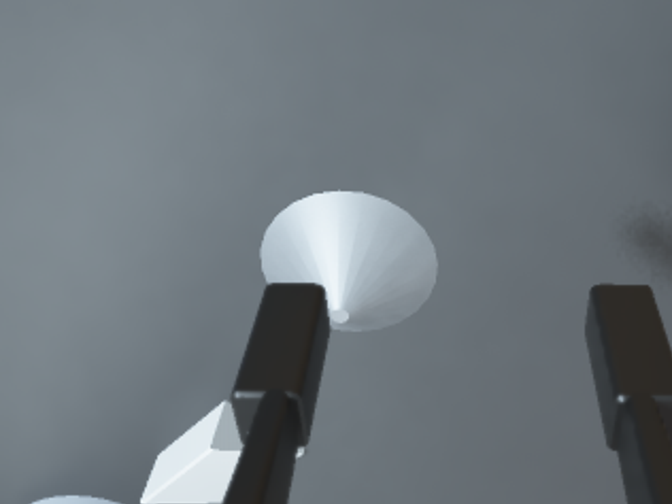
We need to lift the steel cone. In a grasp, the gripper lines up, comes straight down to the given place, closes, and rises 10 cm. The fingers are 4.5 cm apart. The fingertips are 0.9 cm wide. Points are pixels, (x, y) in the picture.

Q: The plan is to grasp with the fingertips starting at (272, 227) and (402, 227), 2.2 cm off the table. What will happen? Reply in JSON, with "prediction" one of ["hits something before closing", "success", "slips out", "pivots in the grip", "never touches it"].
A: {"prediction": "never touches it"}
